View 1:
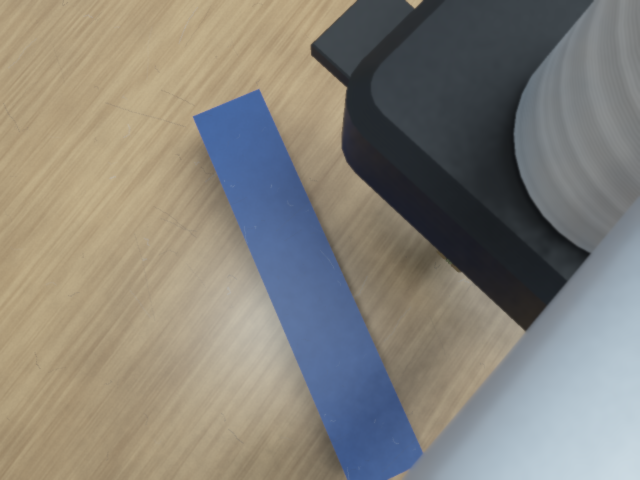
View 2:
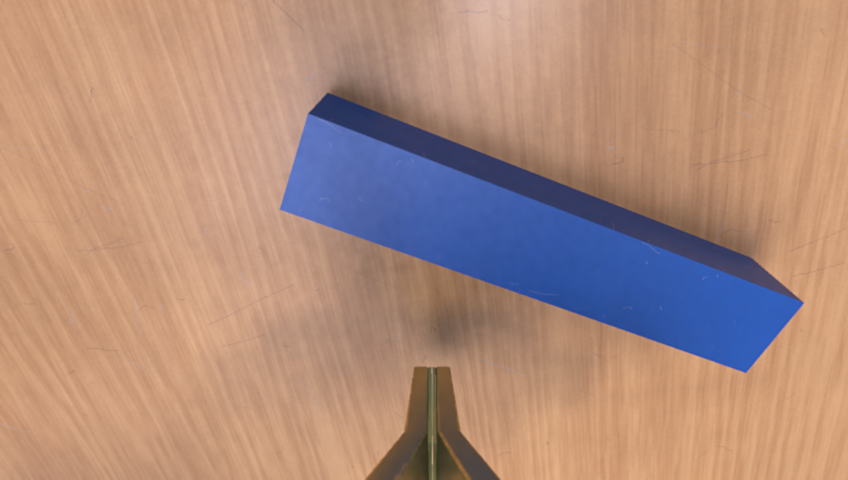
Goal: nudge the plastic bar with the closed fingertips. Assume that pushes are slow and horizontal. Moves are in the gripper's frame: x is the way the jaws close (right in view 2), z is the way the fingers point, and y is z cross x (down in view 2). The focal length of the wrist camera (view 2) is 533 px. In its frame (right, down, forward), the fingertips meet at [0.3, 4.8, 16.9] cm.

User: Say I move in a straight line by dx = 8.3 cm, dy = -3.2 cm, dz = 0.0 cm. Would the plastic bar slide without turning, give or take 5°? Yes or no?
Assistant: No

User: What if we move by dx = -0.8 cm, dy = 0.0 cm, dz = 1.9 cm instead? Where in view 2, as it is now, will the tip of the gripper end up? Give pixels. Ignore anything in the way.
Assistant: [409, 352]

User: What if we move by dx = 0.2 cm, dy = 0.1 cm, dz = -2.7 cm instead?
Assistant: [438, 463]

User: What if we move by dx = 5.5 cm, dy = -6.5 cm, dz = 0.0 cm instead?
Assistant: [641, 198]
